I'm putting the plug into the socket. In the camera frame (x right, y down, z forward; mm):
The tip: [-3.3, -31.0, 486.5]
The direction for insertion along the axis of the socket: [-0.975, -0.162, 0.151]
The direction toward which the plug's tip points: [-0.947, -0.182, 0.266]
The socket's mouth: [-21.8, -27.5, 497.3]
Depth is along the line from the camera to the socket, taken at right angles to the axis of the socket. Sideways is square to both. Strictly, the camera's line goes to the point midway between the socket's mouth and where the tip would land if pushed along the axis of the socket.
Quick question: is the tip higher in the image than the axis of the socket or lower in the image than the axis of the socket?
higher

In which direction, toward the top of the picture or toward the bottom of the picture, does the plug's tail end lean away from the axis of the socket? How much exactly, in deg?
down, 1°

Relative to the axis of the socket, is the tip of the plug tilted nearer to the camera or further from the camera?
further

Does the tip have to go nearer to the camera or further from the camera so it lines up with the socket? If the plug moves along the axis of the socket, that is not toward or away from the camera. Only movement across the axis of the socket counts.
further
